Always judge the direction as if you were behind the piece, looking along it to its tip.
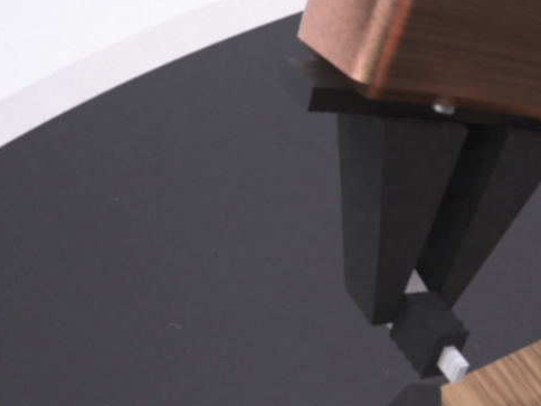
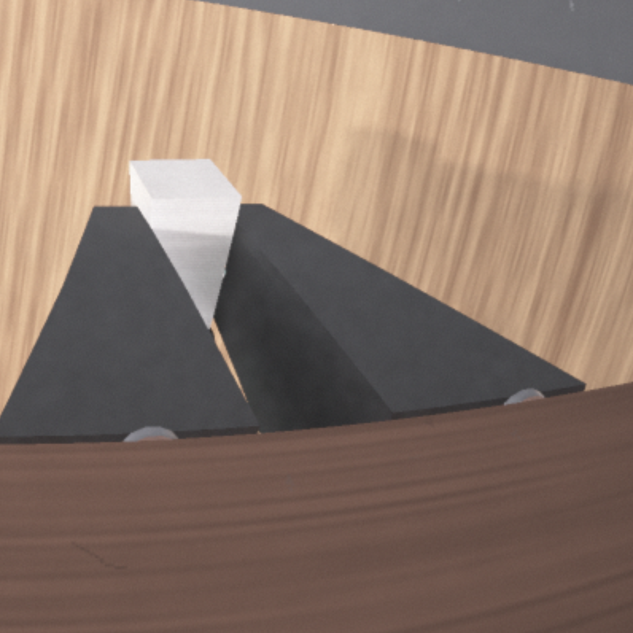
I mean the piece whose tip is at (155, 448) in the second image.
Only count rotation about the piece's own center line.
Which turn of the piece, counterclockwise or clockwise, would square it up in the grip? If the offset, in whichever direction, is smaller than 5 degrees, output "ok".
ok
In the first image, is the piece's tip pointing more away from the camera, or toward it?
toward
